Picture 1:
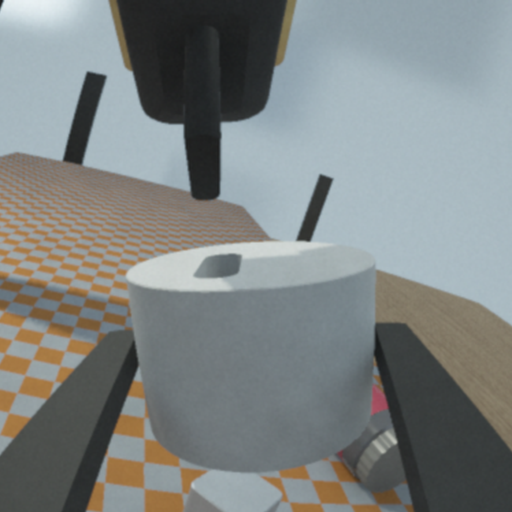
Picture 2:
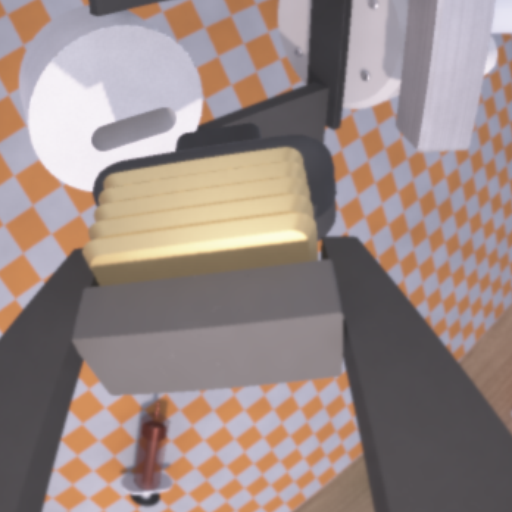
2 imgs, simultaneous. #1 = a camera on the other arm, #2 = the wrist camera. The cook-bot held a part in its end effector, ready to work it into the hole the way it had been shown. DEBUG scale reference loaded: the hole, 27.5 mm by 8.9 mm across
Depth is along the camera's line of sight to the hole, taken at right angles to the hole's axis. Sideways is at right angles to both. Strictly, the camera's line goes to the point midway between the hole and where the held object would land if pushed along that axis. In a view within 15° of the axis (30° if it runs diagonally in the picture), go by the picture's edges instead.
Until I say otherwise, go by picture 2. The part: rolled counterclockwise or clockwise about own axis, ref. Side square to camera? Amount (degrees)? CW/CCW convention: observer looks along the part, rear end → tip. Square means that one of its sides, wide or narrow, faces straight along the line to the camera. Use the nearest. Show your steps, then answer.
Across its tip, its midline runs from (179, 141) to (258, 129)
Square to the camera, that would run from (178, 134) to (258, 137)
So it's rolled about 13° counterclockwise
So: 13° counterclockwise

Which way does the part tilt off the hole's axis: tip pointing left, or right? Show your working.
Tip at (218, 135)
50 mm back along its center line: (214, 263)
If it were straight, that would be at (319, 237)
The difference has a component of 97.4 px left
At about 4.84 px/mm, that's 97.4 / 4.84 = 20.1 mm
Its rear end leans asin(20.1 / 50) = 24° that way, so its tip points right
So: Right

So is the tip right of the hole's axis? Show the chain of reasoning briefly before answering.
Tip at (218, 135), hole at (134, 129)
Gap along the axis ≈ 19.1 mm
Pushed straight in, it lands at (192, 110)
Its miss has a component of 56.1 px right
Scale that way ≈ 3.25 px/mm
Offset = 56.1 / 3.25 = 17.3 mm
So: Yes

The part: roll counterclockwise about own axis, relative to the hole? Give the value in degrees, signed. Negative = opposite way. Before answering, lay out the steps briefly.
Across its tip, its midline runs from (179, 141) to (258, 129)
Matched to the hole, that would run from (179, 137) to (258, 133)
So it's rolled about 7° counterclockwise
So: 7

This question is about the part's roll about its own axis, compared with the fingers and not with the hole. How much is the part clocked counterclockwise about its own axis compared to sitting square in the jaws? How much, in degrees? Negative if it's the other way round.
7
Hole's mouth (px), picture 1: (220, 264)
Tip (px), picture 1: (204, 172)
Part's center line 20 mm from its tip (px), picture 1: (202, 78)
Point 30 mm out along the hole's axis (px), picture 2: (168, 176)
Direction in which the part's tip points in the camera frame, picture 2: [-0.02, -0.70, 0.71]
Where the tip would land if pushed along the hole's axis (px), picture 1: (212, 285)

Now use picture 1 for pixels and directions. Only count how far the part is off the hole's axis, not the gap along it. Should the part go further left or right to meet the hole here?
right

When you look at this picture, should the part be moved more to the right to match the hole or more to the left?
right
